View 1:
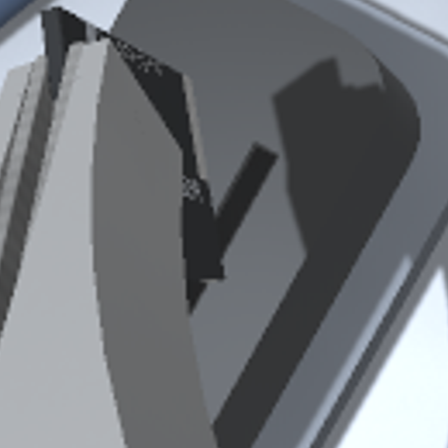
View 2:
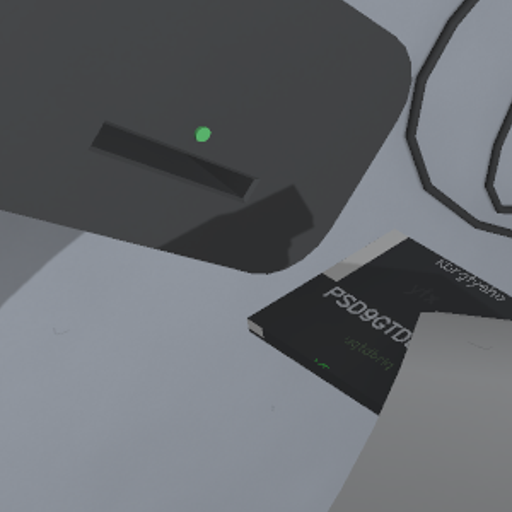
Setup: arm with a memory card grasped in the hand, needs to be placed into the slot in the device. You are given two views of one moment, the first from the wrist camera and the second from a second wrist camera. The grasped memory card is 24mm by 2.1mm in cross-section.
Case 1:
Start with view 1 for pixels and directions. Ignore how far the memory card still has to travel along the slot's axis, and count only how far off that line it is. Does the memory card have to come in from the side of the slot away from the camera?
No

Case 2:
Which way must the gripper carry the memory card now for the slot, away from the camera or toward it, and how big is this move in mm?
Away from the camera, 3.1 mm.

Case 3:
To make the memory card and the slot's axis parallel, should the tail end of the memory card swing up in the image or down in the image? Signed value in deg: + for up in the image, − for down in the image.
-1

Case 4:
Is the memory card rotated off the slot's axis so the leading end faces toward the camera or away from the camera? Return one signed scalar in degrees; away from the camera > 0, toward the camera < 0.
-5

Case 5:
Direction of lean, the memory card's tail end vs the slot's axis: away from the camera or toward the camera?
Away

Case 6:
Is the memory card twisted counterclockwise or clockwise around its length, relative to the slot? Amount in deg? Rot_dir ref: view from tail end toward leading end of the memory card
Counterclockwise, 42°

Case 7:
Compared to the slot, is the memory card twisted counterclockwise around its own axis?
Yes
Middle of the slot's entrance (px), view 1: [219, 234]
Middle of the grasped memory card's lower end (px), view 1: [200, 180]
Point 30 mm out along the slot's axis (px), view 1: [135, 215]
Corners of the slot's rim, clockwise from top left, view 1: [256, 145], [275, 156], [183, 322], [164, 311]
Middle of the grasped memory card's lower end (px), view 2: [324, 276]
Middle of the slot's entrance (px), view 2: [181, 165]
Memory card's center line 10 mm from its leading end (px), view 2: [384, 313]
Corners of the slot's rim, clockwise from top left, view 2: [106, 124], [256, 181], [245, 200], [93, 147]
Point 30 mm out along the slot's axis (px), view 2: [347, 294]
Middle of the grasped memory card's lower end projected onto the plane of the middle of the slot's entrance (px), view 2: [212, 189]
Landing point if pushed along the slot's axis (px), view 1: [253, 197]

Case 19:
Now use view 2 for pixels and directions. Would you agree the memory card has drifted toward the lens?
No

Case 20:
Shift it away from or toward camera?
Toward
